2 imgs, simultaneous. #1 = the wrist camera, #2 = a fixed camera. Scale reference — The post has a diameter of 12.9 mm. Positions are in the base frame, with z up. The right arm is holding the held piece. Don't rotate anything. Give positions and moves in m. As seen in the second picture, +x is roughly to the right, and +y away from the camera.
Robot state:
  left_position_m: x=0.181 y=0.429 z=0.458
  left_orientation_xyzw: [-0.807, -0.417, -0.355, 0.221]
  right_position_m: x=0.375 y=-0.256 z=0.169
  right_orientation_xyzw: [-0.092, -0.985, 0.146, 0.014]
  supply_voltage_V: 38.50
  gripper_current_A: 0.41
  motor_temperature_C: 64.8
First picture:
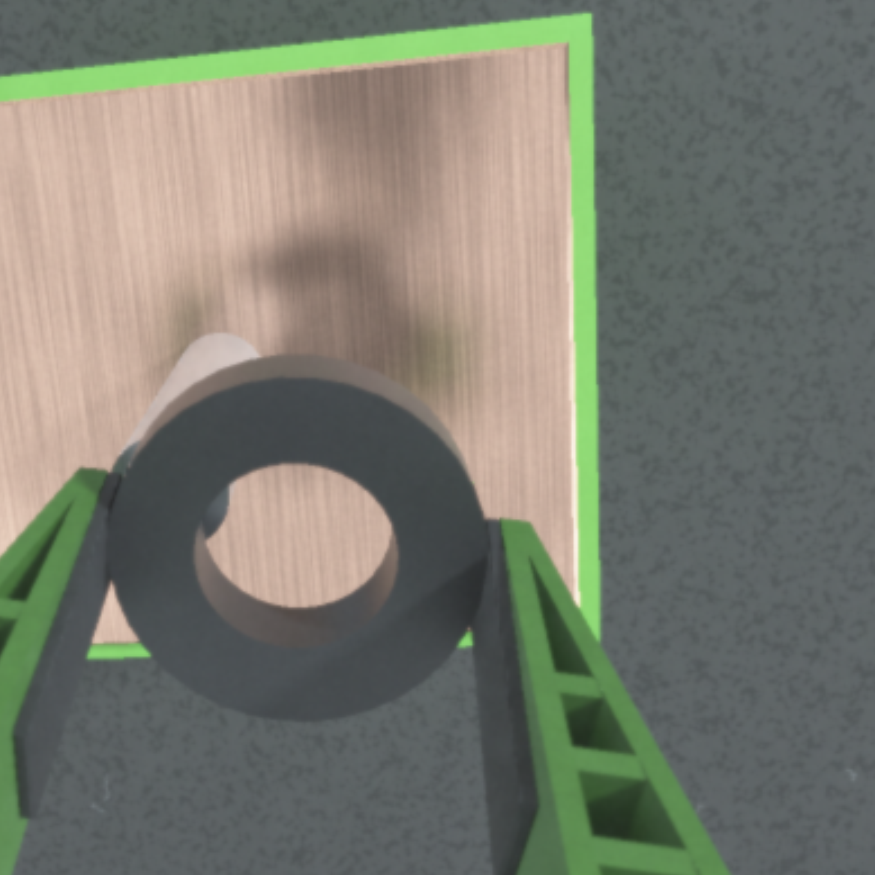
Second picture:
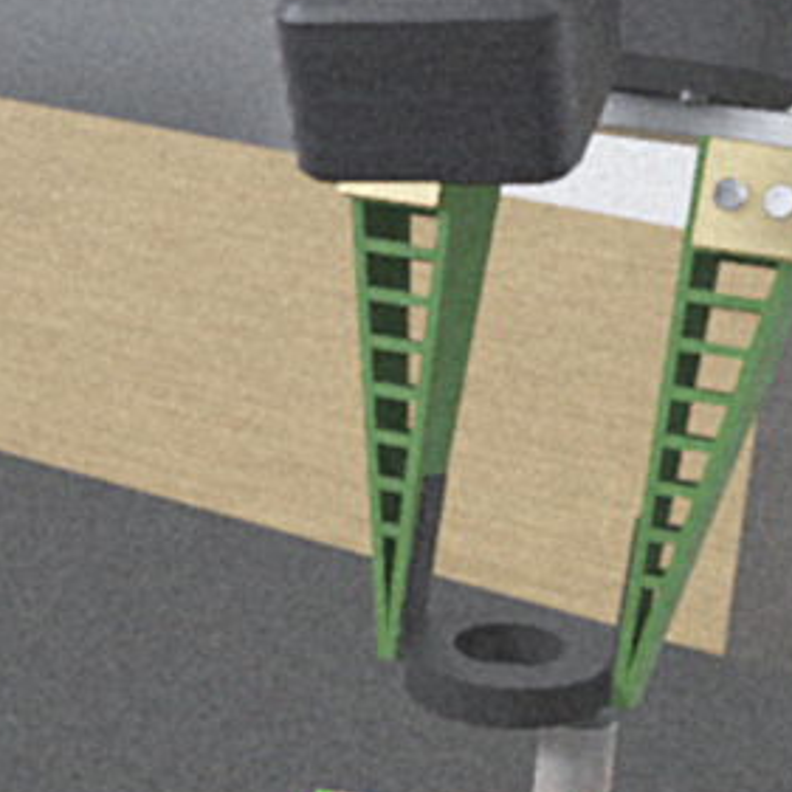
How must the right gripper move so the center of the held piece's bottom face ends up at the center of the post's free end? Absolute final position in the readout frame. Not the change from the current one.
x=0.388 y=-0.259 z=0.167
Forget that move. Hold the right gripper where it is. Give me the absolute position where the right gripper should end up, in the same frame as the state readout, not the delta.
x=0.375 y=-0.256 z=0.169
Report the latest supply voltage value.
38.50 V
